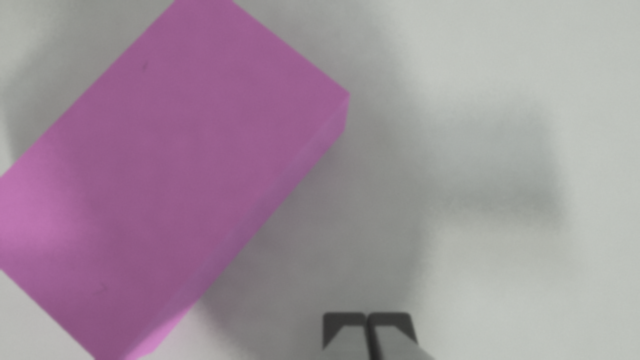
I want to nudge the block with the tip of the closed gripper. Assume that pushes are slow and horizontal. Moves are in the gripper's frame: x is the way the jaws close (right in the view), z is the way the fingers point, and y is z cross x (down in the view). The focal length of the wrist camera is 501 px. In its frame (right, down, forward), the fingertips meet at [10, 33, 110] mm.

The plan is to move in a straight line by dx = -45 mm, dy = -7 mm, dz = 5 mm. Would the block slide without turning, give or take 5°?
No.

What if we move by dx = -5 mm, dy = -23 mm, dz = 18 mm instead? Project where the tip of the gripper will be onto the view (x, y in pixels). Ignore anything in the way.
[343, 200]
